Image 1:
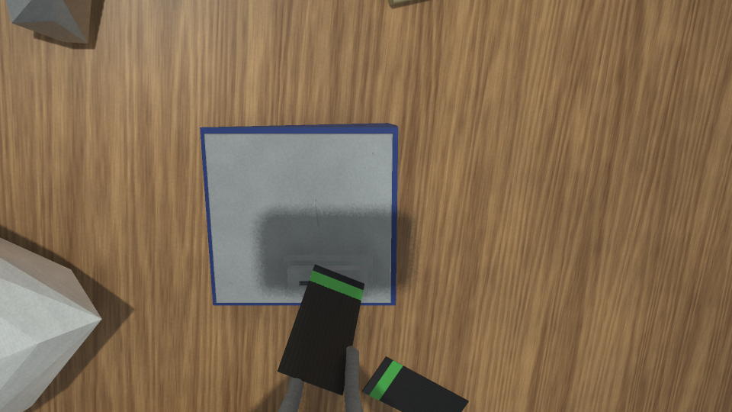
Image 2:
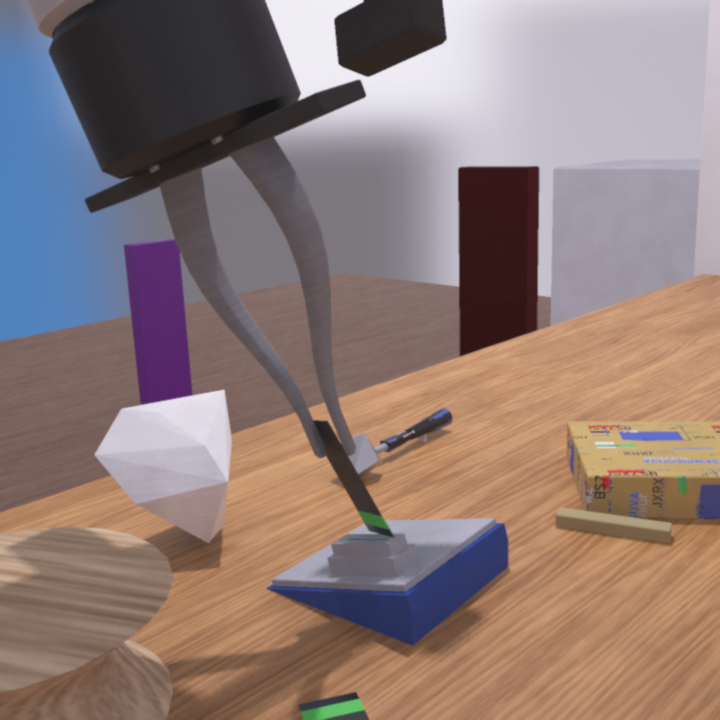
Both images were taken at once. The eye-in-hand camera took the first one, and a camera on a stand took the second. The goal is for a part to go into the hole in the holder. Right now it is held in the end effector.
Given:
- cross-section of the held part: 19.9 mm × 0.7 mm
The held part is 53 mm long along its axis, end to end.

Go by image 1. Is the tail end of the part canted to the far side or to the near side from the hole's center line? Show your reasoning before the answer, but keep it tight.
Tip at (339, 274)
50 mm back along its center line: (312, 375)
If it were straight, that would be at (330, 338)
The difference has a component of 42.5 px to the far side
At about 3.18 px/mm, that's 42.5 / 3.18 = 13.4 mm
Its tail end leans asin(13.4 / 50) = 16° that way, so its tip points to the near side
Answer: far side
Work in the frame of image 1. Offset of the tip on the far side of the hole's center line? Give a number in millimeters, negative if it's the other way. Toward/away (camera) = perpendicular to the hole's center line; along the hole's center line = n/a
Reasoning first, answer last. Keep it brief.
Image 1: tip at (339, 274), hole at (327, 283)
Image 2: tip at (381, 533), hole at (367, 538)
Let g be the gap along the axis, d the offset away from image 1's camera, and s the offset to the right in image 1
s ≈ 3.8 mm
In image 1 it looks -4.0 mm out along the axis: 0.38 g + 0.93 d - 0.02 s = -4.0
In image 2 it looks 0.5 mm out along the axis: 0.96 g - 0.17 d - 0.22 s = 0.5
Solving: g = 0.6 mm, d = -4.5 mm
Answer: -4.5
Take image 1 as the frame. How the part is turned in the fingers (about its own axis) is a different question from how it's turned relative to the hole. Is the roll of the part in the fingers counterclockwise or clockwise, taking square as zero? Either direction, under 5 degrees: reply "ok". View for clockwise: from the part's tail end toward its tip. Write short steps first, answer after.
Across its tip, its midline runs from (315, 265) to (363, 284)
Square in the fingers, that would run from (313, 272) to (365, 276)
So it's rolled about 22° clockwise
Answer: clockwise
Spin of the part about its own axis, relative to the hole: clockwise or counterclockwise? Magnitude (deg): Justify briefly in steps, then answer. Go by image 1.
Across its tip, its midline runs from (315, 265) to (363, 284)
Matched to the hole, that would run from (313, 273) to (365, 276)
So it's rolled about 22° clockwise
Answer: clockwise, 22 degrees
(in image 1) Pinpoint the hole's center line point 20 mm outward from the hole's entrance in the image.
(323, 305)
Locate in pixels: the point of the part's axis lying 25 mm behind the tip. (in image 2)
(351, 481)
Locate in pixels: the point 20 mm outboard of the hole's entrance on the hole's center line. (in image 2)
(354, 490)
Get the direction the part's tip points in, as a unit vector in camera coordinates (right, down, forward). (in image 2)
[0.47, 0.86, 0.20]
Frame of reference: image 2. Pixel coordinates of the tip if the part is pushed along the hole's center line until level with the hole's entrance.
(381, 535)
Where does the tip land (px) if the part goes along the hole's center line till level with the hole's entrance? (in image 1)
(339, 274)
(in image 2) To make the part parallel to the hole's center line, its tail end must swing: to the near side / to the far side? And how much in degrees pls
far side, 7 degrees
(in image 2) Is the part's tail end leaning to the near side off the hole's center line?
yes
